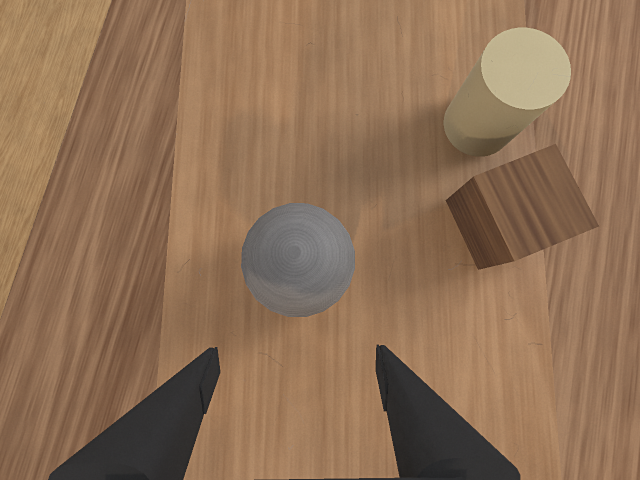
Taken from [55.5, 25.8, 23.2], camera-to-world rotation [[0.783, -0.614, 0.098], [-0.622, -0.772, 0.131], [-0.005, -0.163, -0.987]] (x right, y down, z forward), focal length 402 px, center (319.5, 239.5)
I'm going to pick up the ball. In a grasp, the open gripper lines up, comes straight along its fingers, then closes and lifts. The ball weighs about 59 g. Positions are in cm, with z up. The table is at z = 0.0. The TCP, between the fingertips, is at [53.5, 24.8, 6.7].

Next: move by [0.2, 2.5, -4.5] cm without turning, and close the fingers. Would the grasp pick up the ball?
No.

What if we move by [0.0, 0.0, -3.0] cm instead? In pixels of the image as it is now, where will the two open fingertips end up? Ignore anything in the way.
[235, 351] and [367, 349]

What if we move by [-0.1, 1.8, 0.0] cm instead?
[190, 323] and [345, 320]

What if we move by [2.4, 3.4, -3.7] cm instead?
[236, 263] and [359, 261]

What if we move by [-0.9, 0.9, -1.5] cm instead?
[198, 350] and [341, 348]
